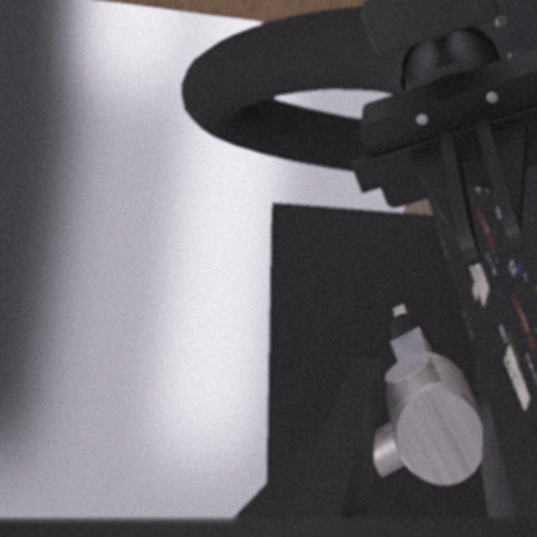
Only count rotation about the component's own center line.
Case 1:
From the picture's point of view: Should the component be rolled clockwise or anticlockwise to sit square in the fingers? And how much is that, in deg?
27° clockwise
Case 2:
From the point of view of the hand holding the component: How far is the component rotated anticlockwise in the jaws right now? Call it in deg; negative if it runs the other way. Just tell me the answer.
27
